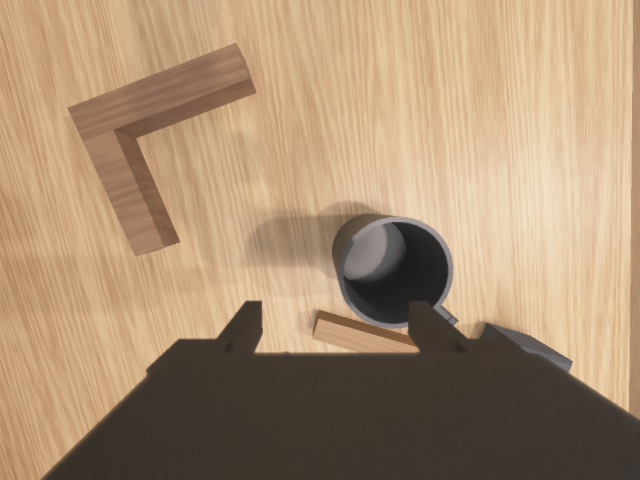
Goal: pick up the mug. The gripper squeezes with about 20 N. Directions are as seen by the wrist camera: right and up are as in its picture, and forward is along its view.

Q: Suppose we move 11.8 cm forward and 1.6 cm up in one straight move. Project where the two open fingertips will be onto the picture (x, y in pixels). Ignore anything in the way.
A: (289, 264) and (365, 264)

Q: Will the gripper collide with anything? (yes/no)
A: yes
